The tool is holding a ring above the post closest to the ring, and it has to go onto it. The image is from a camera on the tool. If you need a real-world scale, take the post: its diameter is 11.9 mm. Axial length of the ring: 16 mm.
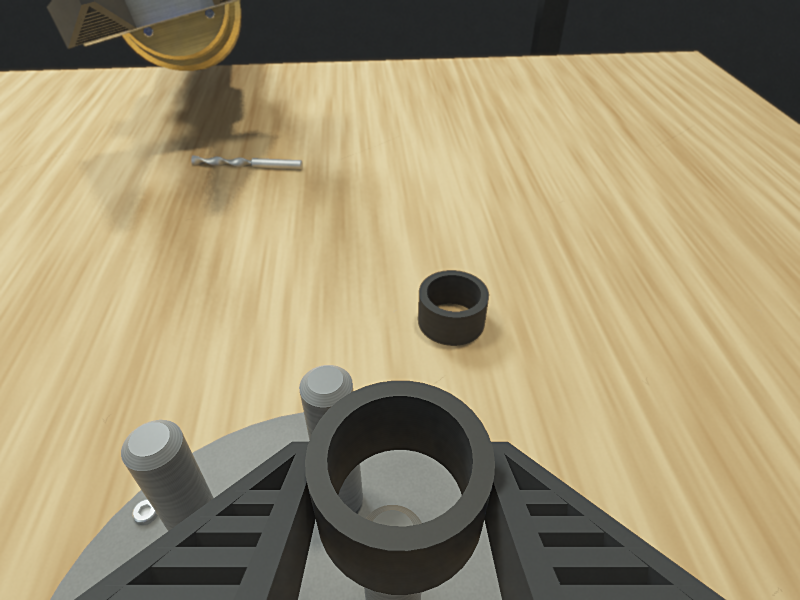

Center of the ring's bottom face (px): (400, 506)
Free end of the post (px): (392, 531)
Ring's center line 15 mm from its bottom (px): (400, 460)
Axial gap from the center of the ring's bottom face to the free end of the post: 5 mm
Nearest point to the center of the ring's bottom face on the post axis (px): (391, 518)
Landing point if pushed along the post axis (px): (399, 519)
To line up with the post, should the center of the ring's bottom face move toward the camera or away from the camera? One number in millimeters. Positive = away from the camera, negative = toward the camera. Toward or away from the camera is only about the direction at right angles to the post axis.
-2
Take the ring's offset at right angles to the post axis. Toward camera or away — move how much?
2 mm toward the camera.
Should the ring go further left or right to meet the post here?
left
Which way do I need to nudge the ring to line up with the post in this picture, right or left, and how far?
Left, 1 mm
